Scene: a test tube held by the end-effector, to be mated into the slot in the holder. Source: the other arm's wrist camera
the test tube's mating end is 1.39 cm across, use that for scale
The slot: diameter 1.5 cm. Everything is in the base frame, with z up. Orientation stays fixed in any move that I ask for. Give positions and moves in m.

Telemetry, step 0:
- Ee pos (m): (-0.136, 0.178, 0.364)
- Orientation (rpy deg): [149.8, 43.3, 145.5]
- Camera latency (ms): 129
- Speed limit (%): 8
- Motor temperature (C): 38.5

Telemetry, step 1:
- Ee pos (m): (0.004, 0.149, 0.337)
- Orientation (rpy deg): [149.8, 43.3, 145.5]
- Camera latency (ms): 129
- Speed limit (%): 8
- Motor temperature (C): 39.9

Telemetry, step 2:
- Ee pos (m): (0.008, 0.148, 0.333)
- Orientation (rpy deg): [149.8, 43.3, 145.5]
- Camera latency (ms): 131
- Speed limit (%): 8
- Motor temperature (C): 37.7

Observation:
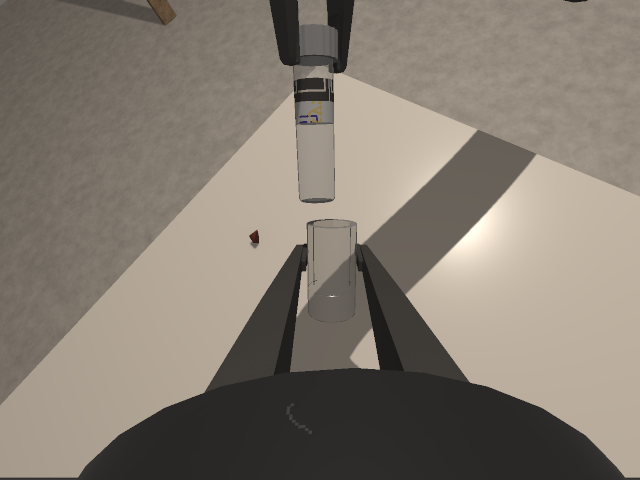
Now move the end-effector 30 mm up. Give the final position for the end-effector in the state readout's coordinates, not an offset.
(0.008, 0.148, 0.363)
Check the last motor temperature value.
37.7 C
